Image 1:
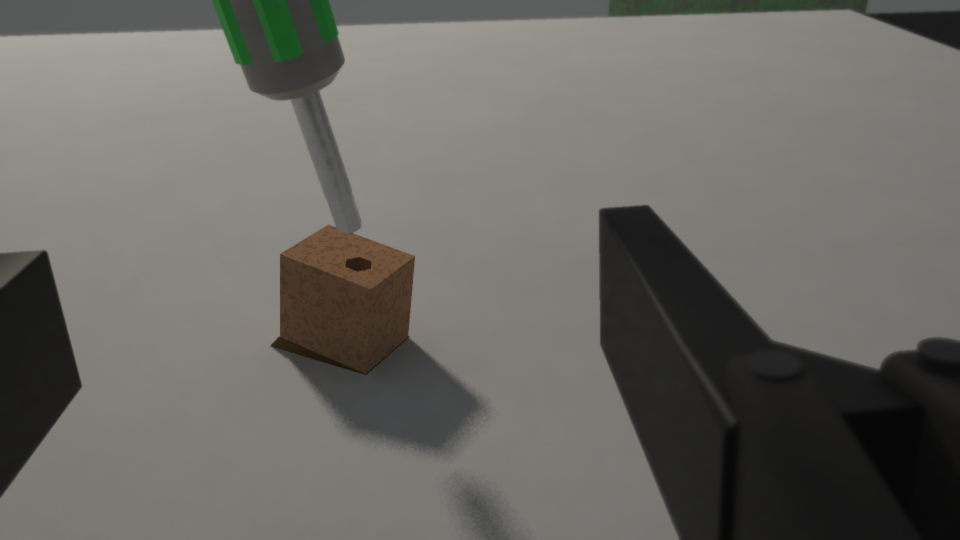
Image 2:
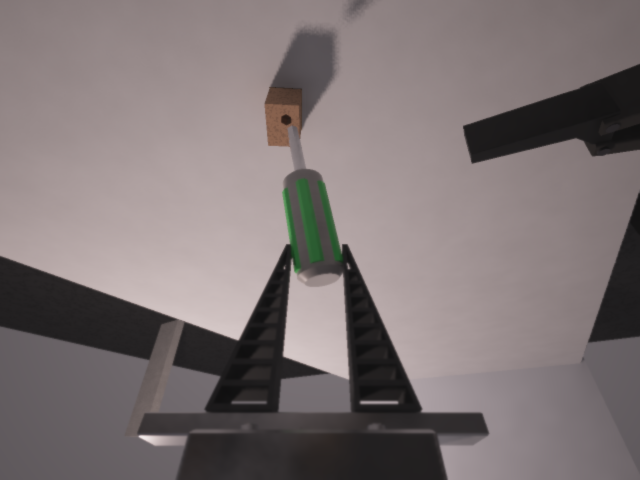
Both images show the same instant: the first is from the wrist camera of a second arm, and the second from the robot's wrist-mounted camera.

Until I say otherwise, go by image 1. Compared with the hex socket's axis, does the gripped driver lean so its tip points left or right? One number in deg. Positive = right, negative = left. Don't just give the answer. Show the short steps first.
Tip at (350, 228)
50 mm back along its center line: (284, 37)
If it were straight, that would be at (359, 29)
The difference has a component of 74.0 px left
At about 4.61 px/mm, that's 74.0 / 4.61 = 16.1 mm
Its tail end leans asin(16.1 / 50) = 19° that way, so its tip points right
So: 19
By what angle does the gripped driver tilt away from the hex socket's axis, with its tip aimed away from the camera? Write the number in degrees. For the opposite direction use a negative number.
2
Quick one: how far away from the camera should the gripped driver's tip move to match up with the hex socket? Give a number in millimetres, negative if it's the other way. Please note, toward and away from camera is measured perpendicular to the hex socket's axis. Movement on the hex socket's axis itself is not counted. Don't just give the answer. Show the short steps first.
Image 1: tip at (350, 228), hex socket at (358, 264)
Image 2: tip at (292, 129), hex socket at (286, 119)
Let g be the gap along the axis, d the offset away from image 1's camera, and s the offset to the right in image 1
s ≈ -2.5 mm
In image 1 it looks 8.9 mm out along the axis: 0.86 g + 0.5 d = 8.9
In image 2 it looks 4.7 mm across the axis (right is positive): -0.7 d - 0.71 s = 4.7
Solving: g = 12.8 mm, d = -4.2 mm
So: 4.2
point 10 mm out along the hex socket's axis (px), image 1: (360, 230)
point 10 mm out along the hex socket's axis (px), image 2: (284, 127)
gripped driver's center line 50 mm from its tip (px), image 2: (305, 194)
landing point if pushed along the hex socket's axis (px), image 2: (293, 119)
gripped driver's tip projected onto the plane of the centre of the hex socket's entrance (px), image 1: (348, 272)
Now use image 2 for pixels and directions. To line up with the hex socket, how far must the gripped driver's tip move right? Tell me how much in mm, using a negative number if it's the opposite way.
-4.8
